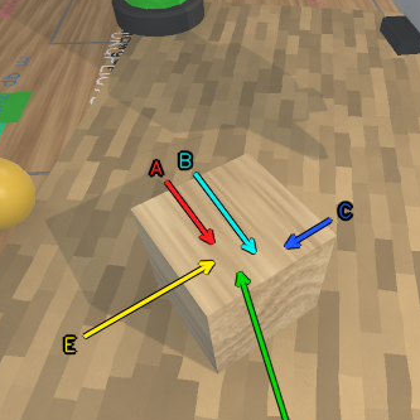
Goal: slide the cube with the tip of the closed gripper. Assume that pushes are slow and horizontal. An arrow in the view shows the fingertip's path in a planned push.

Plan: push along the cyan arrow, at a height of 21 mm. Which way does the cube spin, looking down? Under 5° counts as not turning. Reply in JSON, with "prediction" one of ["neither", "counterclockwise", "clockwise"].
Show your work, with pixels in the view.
The push goes from (195, 174) to (253, 251).
In the view, it goes mostly down.
The center of mass is at (233, 262). Projected to the push's height, it's at (233, 272).
The push's line passes right of the center of mass.
Pushing down, right of the center of mass, turns it clockwise.
Answer: {"prediction": "clockwise"}
